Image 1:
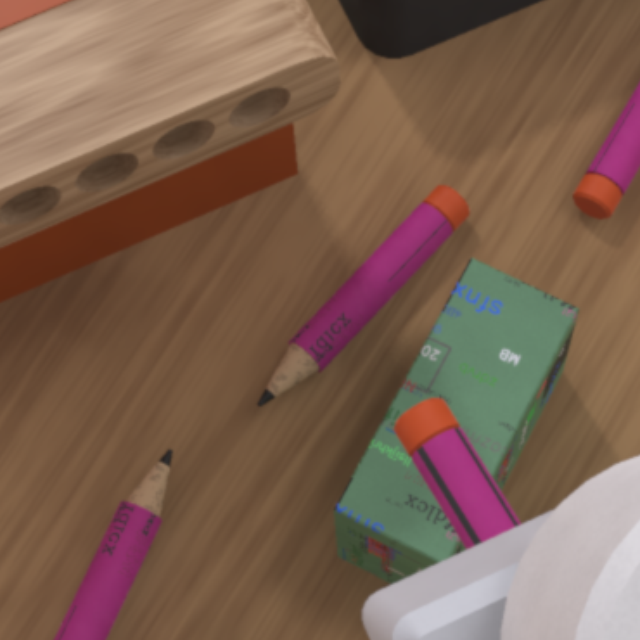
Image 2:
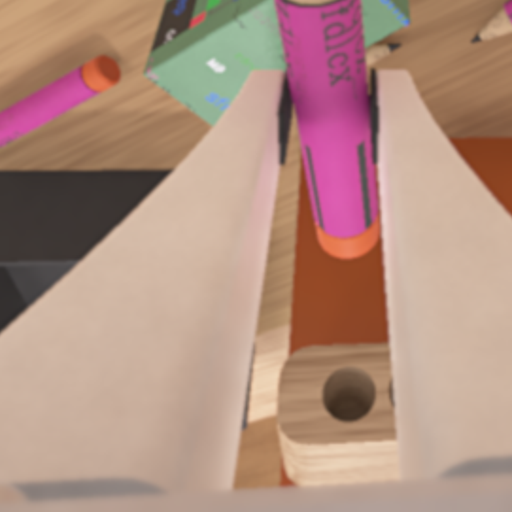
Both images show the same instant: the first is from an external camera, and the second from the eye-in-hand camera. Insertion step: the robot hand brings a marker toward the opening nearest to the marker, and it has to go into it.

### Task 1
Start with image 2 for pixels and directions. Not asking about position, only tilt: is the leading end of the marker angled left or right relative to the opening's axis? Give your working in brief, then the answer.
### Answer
Leading end at (349, 233)
50 mm back along its center line: (328, 75)
If it were straight, that would be at (351, 74)
The difference has a component of 23.6 px left
At about 5.64 px/mm, that's 23.6 / 5.64 = 4.2 mm
Its back end leans asin(4.2 / 50) = 5° that way, so its leading end points right
Final answer: right
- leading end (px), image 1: (416, 411)
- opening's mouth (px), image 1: (259, 107)
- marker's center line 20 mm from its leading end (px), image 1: (460, 482)
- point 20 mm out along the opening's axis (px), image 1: (293, 173)
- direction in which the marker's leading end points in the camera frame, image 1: [-0.50, -0.82, 0.29]
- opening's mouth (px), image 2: (349, 393)
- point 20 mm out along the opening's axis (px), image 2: (349, 365)
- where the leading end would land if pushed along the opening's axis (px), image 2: (346, 394)
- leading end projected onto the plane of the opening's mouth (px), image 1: (262, 106)
